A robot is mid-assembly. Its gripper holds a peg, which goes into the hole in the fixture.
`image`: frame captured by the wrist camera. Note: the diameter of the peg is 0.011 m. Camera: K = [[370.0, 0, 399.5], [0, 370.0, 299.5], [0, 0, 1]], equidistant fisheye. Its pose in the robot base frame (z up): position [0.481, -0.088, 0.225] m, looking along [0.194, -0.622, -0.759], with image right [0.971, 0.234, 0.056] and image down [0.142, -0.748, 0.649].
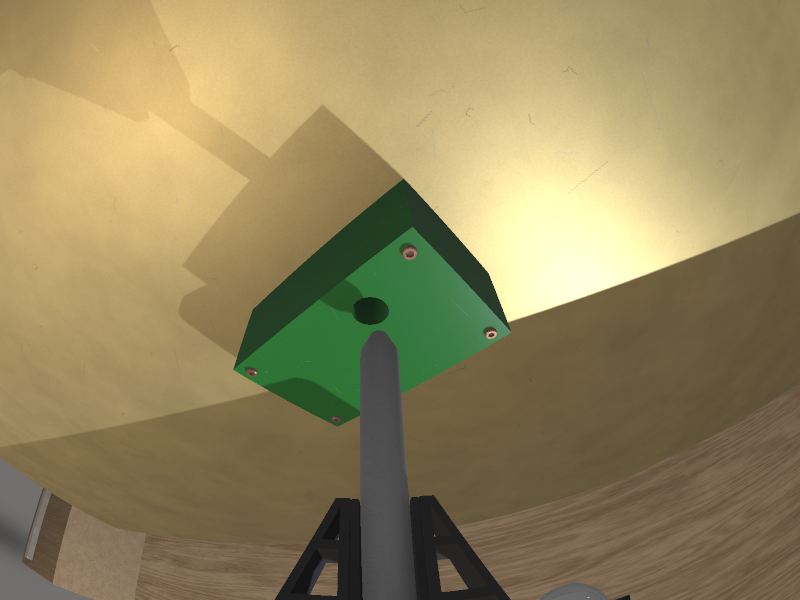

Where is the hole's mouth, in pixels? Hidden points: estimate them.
(370, 311)

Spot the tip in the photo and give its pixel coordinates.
(378, 336)

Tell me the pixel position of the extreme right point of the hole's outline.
(388, 311)

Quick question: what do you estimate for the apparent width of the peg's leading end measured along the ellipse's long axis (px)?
17 px

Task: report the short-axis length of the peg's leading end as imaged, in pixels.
11 px

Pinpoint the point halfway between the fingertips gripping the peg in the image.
(385, 506)

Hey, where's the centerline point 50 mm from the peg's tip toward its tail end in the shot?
(384, 501)

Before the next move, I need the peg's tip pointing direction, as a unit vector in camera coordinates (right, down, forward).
[-0.06, -0.69, 0.72]

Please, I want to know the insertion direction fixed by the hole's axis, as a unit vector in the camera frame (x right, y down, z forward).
[-0.06, -0.65, 0.76]

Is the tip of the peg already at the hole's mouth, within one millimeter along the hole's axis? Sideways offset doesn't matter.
no

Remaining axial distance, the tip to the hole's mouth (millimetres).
7 mm

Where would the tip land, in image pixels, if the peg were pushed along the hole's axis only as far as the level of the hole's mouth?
(378, 320)

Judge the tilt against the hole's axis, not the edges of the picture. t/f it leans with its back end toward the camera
false

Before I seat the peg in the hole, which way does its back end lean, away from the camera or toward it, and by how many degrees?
Away from the camera, by 3 degrees.

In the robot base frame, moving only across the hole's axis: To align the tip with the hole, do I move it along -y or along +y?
+y

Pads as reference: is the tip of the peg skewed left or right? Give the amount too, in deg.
0 deg

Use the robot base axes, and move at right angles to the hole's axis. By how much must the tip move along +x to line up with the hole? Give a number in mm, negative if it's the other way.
-3

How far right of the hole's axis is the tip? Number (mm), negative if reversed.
3

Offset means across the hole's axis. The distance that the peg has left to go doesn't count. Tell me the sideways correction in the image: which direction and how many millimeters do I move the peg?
Left, 3 mm

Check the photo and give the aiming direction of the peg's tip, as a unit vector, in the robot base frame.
[-0.01, 0.05, -1.00]

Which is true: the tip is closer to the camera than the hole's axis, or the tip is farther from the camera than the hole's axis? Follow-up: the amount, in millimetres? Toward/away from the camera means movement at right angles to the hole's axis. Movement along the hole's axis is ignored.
farther, 4 mm

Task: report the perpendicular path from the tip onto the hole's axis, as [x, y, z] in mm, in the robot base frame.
[-3.2, 3.2, 0.0]
